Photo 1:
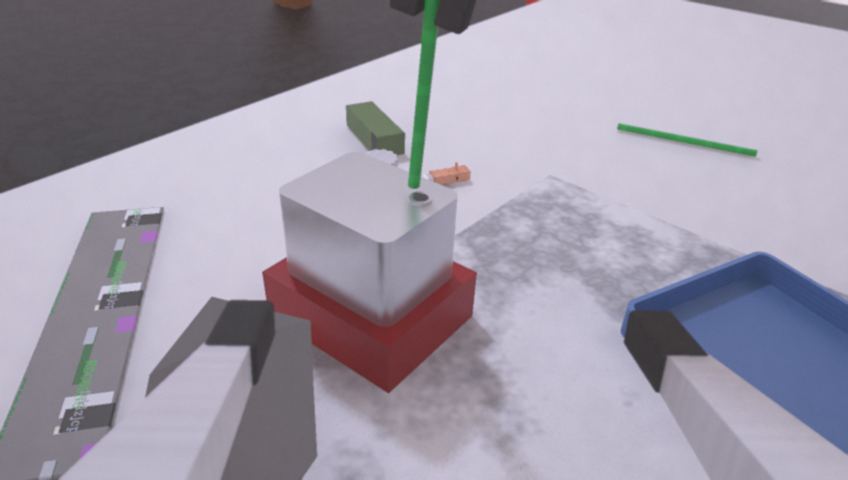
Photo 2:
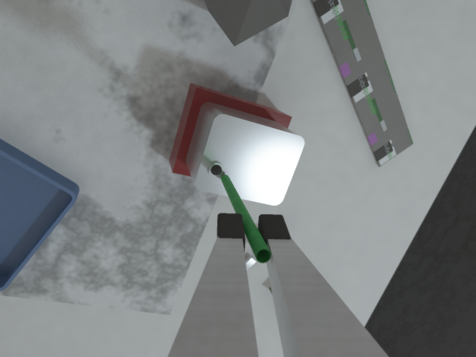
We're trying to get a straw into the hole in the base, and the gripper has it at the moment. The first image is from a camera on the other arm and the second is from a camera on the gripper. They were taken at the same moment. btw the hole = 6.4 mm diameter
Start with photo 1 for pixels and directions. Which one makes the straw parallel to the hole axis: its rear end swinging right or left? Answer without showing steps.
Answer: left

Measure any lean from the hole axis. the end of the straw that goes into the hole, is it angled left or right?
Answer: left

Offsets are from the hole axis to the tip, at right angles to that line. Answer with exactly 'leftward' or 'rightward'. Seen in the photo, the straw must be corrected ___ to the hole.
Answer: rightward

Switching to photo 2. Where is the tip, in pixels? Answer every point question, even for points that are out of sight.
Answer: [225, 178]

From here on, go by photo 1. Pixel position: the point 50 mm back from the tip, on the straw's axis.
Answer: [426, 69]

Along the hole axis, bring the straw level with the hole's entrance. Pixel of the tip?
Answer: [413, 188]

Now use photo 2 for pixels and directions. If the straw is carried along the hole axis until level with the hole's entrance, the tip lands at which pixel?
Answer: [224, 177]

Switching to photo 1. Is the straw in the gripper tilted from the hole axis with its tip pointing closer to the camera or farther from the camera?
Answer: farther

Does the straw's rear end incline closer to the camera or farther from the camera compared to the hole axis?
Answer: closer

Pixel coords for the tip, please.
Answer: [413, 185]

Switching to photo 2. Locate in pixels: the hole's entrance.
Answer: [216, 170]

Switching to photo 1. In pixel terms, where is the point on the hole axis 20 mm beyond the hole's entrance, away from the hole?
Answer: [422, 150]

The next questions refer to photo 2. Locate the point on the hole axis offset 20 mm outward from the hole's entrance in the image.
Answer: [224, 183]

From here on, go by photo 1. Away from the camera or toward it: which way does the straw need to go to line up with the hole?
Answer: toward

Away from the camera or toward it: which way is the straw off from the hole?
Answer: away

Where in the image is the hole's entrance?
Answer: [420, 197]

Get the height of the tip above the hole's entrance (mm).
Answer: 1.6 mm

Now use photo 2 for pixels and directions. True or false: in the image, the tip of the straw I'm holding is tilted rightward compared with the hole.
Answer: True

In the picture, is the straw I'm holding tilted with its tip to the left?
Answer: No
